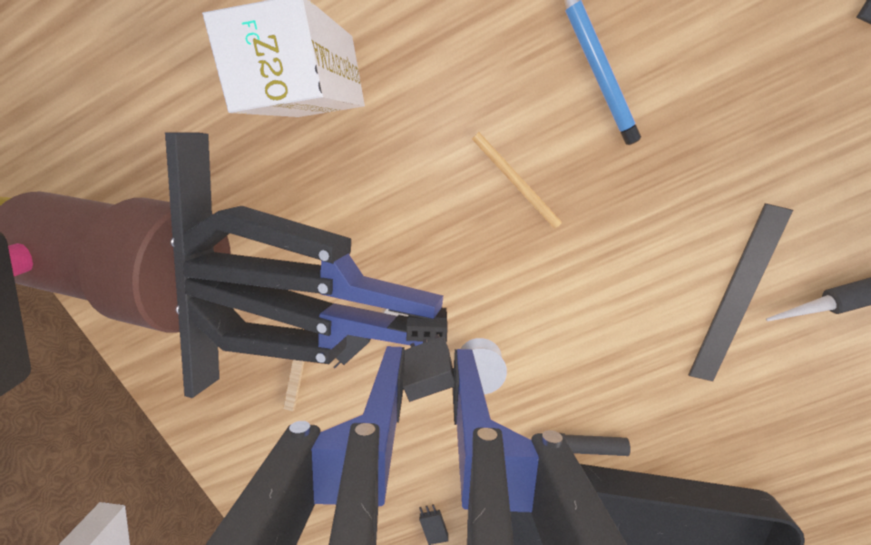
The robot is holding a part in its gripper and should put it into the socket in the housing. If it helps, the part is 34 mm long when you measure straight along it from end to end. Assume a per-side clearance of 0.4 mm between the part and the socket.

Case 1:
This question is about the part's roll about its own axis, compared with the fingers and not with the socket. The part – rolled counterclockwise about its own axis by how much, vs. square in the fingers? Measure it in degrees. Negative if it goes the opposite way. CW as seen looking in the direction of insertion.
21
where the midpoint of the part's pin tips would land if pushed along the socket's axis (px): (425, 330)
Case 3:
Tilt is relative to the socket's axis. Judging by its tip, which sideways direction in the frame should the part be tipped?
Right
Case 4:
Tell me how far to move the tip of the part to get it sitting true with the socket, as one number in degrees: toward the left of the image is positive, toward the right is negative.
-4°
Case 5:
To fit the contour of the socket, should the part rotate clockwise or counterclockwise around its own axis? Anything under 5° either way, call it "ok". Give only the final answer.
clockwise
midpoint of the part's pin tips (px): (425, 340)
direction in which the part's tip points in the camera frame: [-0.07, -0.30, 0.95]
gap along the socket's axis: 9.8 mm
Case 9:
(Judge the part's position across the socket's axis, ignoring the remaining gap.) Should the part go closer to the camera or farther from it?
Farther
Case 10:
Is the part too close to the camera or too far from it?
Too close
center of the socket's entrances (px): (426, 334)
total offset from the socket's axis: 2.1 mm
